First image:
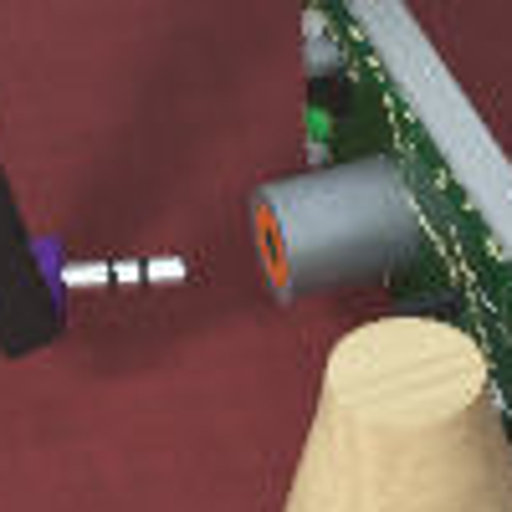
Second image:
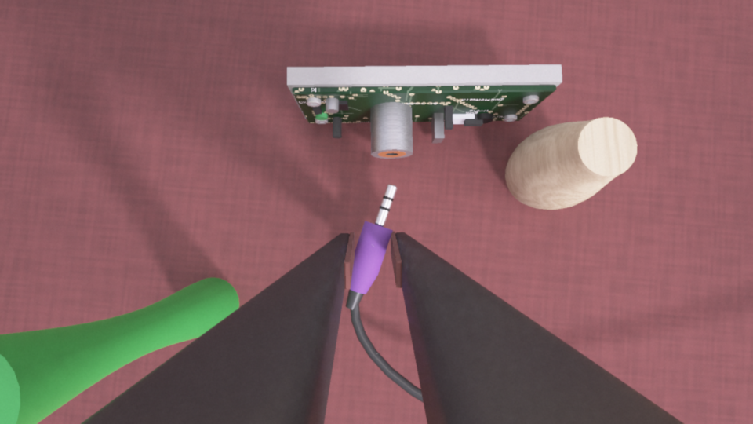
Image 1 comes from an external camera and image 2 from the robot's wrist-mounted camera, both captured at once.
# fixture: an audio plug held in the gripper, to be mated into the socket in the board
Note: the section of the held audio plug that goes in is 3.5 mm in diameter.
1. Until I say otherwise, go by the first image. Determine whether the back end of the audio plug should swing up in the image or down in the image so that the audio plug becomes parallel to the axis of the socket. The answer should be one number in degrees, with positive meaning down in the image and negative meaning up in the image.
+10.9
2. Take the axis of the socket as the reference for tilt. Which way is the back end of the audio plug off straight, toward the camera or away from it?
Away from the camera, by 16.8°.
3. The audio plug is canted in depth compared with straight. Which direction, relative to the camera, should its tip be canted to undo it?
Away from the camera
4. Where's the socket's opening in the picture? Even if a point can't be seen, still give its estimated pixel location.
(271, 246)
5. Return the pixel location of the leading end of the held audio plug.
(186, 270)
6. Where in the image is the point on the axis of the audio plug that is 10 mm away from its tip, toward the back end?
(97, 277)
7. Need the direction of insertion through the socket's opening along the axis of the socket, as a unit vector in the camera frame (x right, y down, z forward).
[0.94, -0.27, 0.22]
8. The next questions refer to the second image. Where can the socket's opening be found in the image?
(391, 154)
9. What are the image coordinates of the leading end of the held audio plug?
(392, 185)
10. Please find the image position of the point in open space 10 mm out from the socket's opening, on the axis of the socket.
(392, 184)
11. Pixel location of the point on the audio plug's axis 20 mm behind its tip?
(373, 243)
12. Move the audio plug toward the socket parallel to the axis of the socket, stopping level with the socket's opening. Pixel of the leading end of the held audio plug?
(392, 154)
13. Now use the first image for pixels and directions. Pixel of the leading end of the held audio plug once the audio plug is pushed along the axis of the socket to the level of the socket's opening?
(271, 247)
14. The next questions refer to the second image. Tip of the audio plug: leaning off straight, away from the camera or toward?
Toward
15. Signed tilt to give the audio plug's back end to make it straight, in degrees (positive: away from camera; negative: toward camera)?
-1.9°
